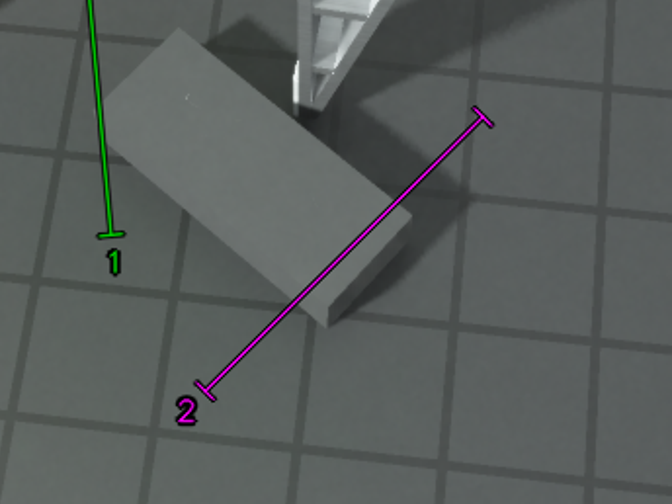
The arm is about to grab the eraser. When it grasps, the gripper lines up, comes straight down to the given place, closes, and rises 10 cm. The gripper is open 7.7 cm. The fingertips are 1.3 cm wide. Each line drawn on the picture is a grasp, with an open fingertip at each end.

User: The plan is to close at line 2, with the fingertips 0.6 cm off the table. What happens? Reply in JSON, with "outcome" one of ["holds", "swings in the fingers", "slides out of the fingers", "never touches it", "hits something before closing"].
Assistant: {"outcome": "holds"}
